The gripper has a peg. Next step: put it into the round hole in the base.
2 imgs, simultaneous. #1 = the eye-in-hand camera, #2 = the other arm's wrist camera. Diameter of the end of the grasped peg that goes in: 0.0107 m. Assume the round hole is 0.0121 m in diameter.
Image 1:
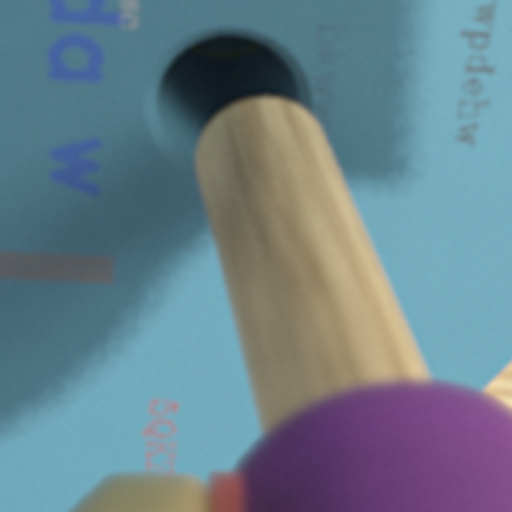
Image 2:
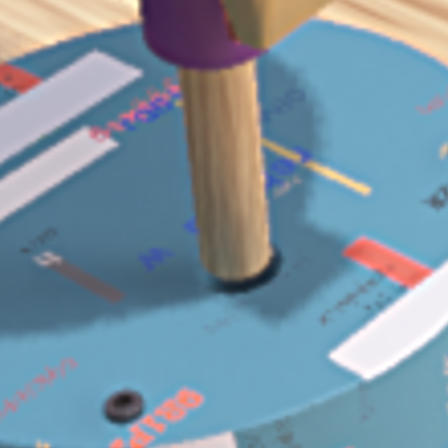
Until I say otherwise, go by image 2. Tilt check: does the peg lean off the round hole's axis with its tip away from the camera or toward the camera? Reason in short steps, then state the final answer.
If it were straight, the peg would be seen about 52° from end-on
It's seen about 46° from end-on
Its tail end leans 52 - 46 = 6° toward the camera, so its tip points away from the camera
Final answer: Away
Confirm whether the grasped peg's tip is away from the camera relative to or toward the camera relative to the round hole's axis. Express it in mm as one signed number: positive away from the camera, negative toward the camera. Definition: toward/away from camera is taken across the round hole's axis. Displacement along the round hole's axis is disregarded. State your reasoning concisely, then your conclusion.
Image 2: tip at [235, 262], round hole at [238, 265]
Image 1: tip at [258, 149], round hole at [228, 106]
Let g be the gap along the axis, d the offset away from image 2's camera, and s the offset to the right in image 2
s ≈ -0.2 mm
In image 2 it looks 0.6 mm out along the axis: 0.79 g + 0.61 d = 0.6
In image 1 it looks 3.6 mm out along the axis: 0.41 g - 0.61 d - 0.67 s = 3.6
Solving: g = 3.4 mm, d = -3.4 mm
Final answer: -3.4
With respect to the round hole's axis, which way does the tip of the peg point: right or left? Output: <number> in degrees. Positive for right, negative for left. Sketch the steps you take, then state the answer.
Tip at [235, 262]
30 mm back along its center line: [220, 111]
If it were straight, that would be at [204, 101]
The difference has a component of 13.9 px right
At about 6.98 px/mm, that's 13.9 / 6.98 = 2.0 mm
Its tail end leans asin(2.0 / 30) = 4° that way, so its tip points left
Final answer: -4
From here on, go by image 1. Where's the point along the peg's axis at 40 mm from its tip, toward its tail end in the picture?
[365, 462]
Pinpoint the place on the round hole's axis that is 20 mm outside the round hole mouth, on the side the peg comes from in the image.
[232, 222]
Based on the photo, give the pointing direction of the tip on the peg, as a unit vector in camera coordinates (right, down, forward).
[-0.11, -0.46, 0.88]
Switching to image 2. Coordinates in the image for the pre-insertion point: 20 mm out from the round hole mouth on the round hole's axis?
[217, 162]
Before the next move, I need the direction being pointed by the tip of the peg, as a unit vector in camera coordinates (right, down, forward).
[-0.01, 0.73, 0.69]
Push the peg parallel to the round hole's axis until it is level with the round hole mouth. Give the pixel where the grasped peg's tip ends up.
[239, 279]
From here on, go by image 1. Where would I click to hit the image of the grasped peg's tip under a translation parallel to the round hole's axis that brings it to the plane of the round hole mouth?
[256, 131]
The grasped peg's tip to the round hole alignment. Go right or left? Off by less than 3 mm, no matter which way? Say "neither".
neither
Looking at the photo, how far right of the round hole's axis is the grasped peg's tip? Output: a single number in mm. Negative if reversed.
2.3
